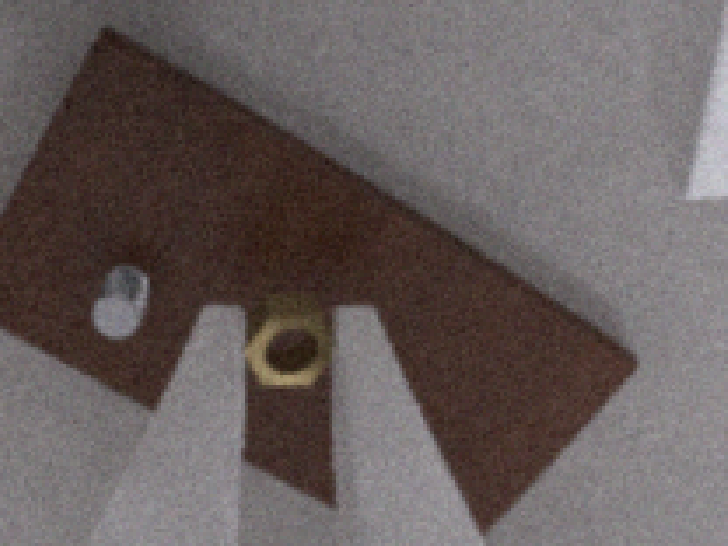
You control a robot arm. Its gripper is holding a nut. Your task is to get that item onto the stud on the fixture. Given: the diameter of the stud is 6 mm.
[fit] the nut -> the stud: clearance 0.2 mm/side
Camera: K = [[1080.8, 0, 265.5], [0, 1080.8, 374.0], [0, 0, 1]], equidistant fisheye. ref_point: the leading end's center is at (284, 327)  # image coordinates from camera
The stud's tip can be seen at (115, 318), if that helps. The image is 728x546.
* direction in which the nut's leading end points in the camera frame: [-0.16, -0.59, 0.79]
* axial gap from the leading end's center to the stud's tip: 2.5 mm
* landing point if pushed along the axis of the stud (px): (285, 317)
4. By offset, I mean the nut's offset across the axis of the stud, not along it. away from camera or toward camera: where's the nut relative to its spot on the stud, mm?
toward camera, 6.0 mm
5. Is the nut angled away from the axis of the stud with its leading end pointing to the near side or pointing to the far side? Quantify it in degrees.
near side, 2°
